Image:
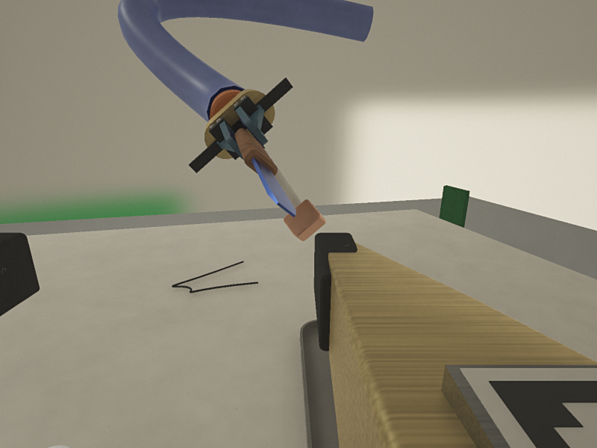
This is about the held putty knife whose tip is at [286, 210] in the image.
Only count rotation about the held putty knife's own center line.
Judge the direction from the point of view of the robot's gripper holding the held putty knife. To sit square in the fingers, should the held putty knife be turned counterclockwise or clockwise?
Counterclockwise

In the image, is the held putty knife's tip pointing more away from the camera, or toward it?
Toward
